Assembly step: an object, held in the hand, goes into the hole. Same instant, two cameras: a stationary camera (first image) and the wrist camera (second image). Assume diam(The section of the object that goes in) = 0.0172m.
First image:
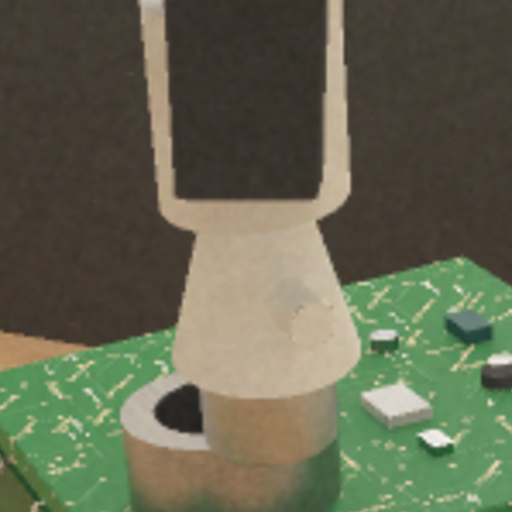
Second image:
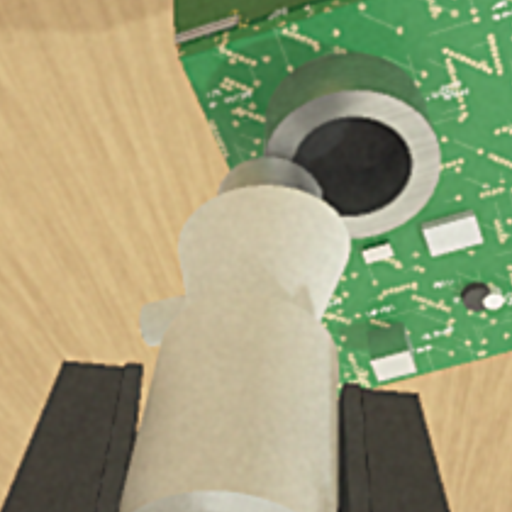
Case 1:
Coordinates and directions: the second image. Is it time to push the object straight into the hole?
Not yet. Swing the object's back end 4 deg right, pivoting on its tip. Shift the object 13.5 mm right and 4.6 mm toward the camera. Then guide it straight in.

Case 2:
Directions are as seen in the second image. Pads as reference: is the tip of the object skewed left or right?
Right
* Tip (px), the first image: (271, 435)
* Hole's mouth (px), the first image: (226, 403)
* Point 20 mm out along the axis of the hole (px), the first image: (213, 262)
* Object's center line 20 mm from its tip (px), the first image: (261, 292)
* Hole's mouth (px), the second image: (352, 168)
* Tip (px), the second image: (270, 198)
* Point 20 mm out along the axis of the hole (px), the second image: (363, 252)
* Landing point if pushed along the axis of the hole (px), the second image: (270, 195)
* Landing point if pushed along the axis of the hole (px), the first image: (272, 440)
